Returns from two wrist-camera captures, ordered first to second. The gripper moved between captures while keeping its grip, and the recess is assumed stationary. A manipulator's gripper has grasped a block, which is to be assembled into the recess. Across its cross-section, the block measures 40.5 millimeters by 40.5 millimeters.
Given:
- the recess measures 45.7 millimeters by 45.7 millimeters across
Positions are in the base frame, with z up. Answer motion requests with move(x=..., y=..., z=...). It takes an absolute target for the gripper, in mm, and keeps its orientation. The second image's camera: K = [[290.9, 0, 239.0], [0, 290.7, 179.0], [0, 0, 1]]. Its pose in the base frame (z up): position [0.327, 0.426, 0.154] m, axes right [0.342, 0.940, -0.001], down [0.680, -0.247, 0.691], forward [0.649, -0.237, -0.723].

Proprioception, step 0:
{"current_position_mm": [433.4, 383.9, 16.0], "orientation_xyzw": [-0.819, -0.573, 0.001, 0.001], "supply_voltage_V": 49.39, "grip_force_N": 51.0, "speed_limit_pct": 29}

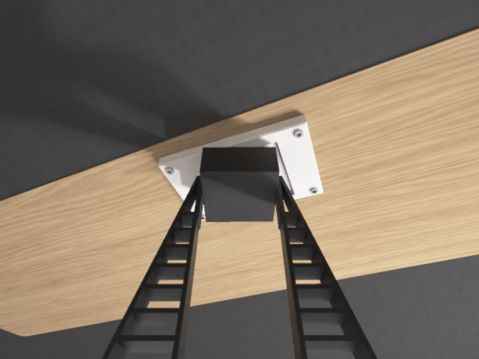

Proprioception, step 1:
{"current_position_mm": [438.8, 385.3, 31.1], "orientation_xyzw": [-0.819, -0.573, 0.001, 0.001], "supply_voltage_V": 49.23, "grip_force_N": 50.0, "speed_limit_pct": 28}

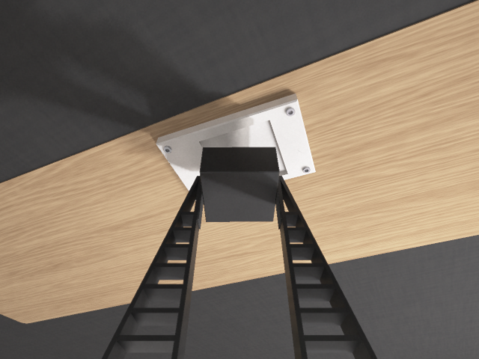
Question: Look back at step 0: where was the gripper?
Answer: [433.4, 383.9, 16.0]
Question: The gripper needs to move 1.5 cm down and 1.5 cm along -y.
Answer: move(x=438.8, y=370.3, z=16.1)
